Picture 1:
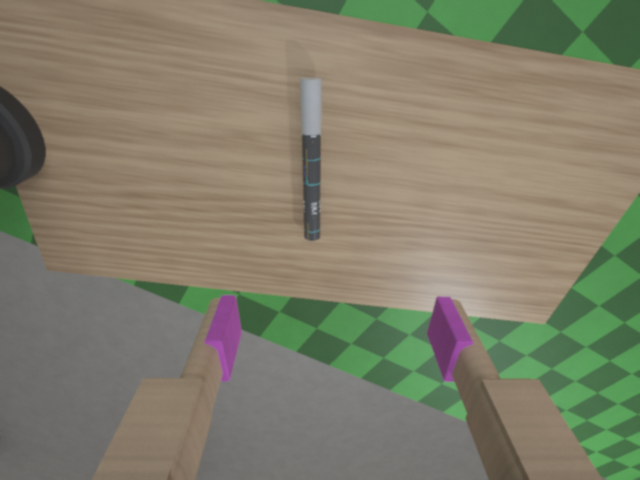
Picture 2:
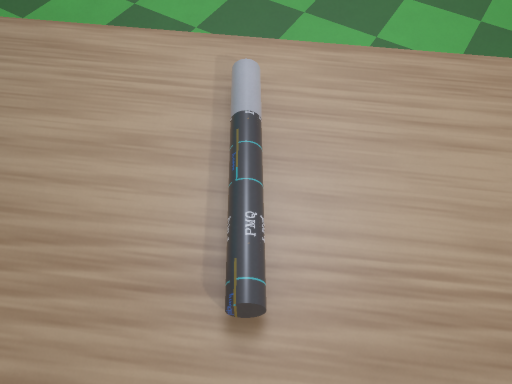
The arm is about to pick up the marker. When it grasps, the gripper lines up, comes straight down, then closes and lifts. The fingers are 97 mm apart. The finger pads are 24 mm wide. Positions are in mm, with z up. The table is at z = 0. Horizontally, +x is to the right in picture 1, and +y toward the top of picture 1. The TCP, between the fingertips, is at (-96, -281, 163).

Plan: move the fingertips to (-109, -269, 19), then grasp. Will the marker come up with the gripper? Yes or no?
No

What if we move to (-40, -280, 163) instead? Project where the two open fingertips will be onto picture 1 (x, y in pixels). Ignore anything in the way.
(350, 311) and (541, 312)

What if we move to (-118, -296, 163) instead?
(200, 334) and (384, 335)

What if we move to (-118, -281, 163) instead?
(194, 315) and (387, 315)

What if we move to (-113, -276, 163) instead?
(203, 307) and (398, 308)

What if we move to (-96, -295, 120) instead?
(255, 281) and (407, 282)

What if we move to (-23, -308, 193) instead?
(388, 402) and (593, 402)

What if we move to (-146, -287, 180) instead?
(126, 352) and (334, 352)

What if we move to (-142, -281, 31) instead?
(215, 201) and (330, 202)
